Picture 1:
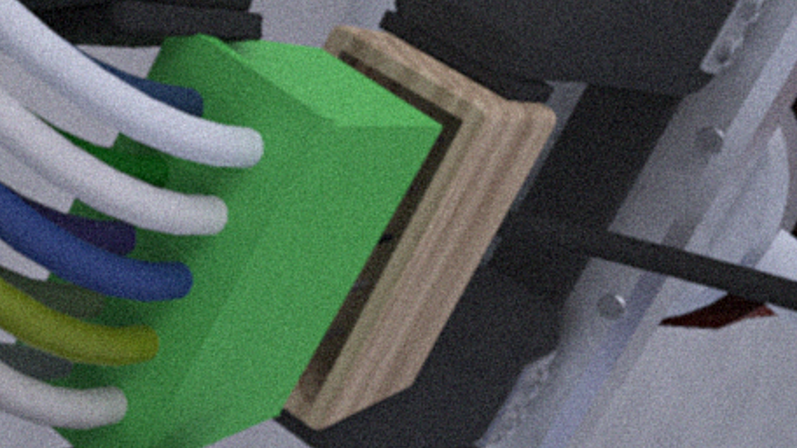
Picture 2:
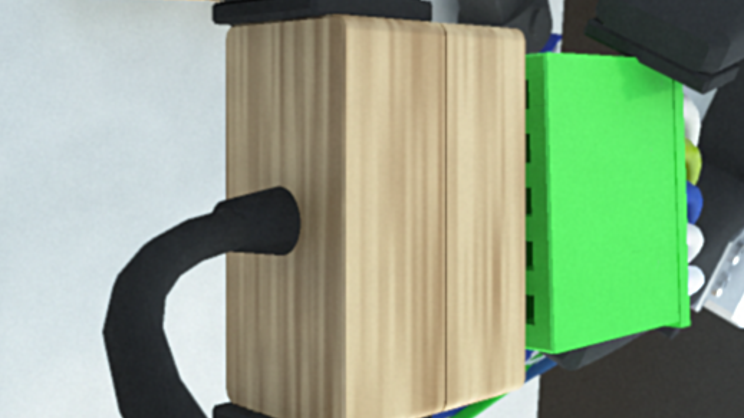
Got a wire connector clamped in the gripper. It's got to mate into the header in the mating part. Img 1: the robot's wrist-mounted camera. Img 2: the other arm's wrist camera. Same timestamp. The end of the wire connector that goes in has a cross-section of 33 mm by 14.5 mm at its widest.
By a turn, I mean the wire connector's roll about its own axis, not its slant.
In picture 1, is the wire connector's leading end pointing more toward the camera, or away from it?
Away
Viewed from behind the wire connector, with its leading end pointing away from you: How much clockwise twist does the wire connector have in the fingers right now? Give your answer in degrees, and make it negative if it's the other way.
31
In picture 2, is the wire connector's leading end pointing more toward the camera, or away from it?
Toward
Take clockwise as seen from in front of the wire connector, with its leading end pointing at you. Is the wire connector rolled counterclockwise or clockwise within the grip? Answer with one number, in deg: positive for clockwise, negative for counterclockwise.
-31
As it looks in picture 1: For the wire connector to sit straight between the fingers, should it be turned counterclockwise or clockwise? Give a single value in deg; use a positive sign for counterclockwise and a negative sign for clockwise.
31
